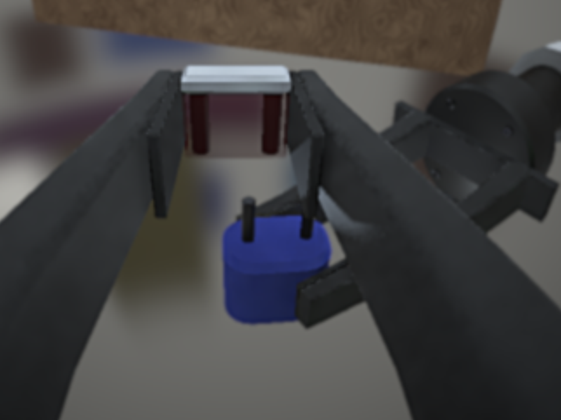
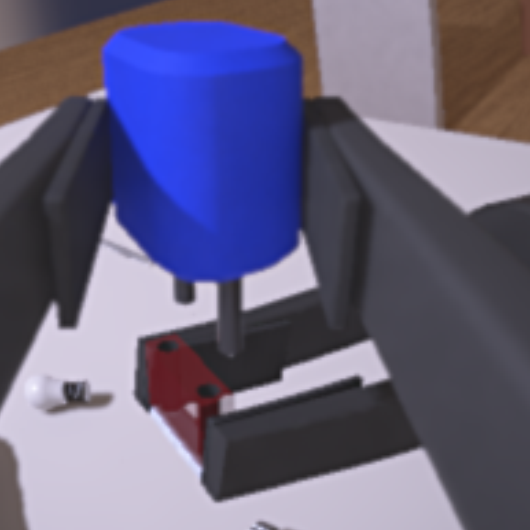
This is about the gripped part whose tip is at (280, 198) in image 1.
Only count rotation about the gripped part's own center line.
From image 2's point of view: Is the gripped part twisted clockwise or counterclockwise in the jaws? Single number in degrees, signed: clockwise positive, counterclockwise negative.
-26

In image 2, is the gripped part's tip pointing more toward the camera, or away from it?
Away

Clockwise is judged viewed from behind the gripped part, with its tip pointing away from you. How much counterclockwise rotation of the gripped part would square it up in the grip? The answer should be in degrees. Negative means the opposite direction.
-26
